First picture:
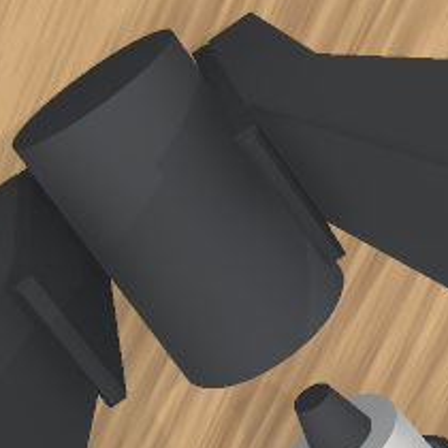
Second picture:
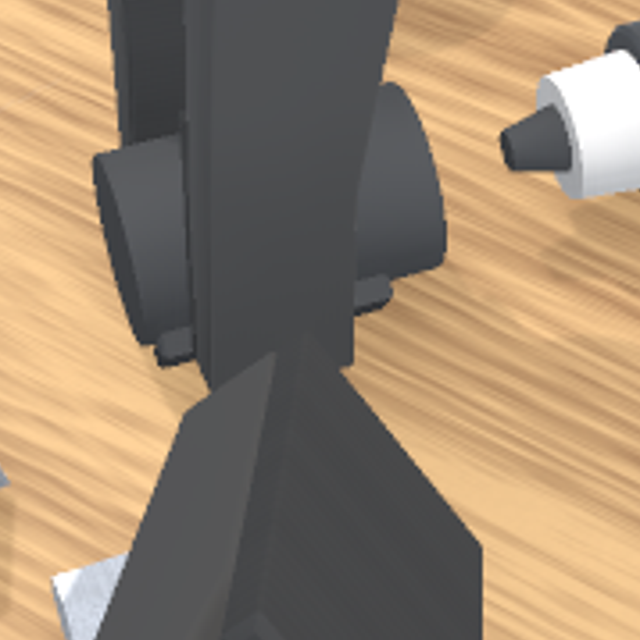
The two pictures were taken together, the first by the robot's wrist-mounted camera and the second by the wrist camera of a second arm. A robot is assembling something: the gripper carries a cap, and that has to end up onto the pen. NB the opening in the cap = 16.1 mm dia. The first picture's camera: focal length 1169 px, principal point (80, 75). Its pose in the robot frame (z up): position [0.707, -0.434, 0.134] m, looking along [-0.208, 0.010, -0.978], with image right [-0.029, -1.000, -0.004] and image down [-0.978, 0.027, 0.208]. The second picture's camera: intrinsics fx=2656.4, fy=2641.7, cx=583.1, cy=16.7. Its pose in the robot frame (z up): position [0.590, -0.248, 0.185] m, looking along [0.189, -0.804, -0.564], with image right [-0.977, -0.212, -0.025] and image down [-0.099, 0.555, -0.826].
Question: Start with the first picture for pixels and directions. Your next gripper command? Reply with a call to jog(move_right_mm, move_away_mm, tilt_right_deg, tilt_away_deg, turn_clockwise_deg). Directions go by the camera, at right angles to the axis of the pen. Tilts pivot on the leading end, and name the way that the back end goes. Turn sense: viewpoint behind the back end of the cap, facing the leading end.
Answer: jog(-0.5, -0.2, 0, 0, 0)
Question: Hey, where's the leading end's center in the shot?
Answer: (263, 323)
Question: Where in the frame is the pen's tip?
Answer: (311, 397)
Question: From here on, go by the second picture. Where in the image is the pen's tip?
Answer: (506, 151)
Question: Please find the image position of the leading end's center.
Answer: (415, 174)
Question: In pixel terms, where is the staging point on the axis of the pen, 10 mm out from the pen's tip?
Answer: (413, 175)
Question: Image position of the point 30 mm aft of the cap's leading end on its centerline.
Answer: (124, 249)
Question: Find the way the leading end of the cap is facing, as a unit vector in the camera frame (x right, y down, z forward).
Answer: [0.93, -0.23, 0.29]
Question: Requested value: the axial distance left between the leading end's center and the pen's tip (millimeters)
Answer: 9.6 mm
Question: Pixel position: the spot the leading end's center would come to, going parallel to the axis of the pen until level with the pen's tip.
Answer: (505, 151)
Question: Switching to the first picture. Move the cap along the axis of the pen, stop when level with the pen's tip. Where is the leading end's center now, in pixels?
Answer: (314, 393)
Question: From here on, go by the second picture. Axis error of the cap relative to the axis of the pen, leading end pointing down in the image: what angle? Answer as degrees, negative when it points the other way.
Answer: 0.0
